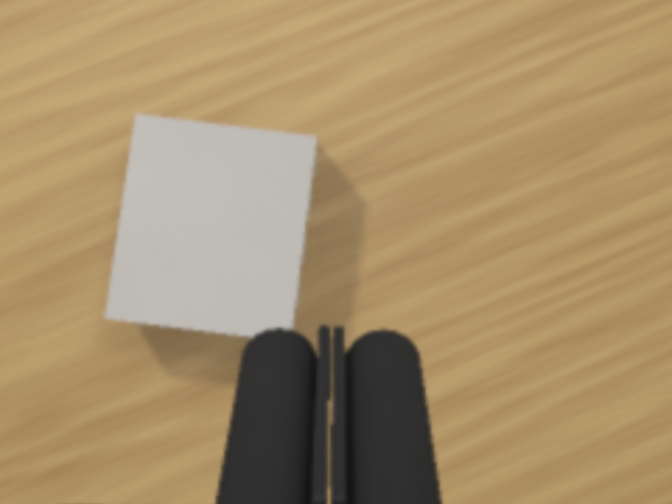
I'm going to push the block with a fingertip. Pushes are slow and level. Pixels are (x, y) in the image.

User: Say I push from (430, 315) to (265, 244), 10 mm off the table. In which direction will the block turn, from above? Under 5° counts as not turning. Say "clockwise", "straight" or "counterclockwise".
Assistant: straight
